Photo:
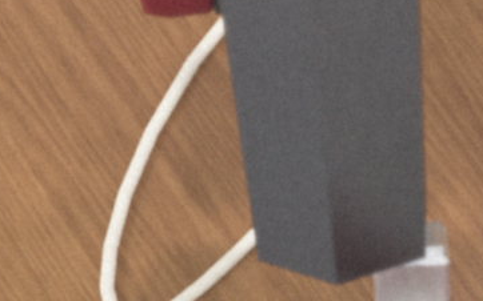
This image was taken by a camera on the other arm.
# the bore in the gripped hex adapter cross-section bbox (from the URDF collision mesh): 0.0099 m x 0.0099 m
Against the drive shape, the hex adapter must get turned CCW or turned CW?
CCW
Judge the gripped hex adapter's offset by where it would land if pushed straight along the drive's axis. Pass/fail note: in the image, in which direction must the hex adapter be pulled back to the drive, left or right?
Right
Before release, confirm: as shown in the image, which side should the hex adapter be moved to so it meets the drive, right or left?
Right
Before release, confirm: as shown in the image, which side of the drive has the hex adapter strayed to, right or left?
Left
